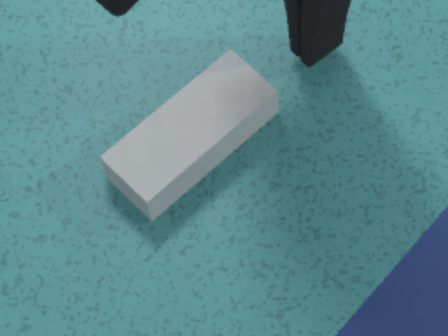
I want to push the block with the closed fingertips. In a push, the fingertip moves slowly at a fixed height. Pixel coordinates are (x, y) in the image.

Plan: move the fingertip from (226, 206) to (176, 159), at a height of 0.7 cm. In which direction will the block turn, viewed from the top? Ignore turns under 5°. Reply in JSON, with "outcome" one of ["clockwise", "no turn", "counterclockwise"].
{"outcome": "clockwise"}
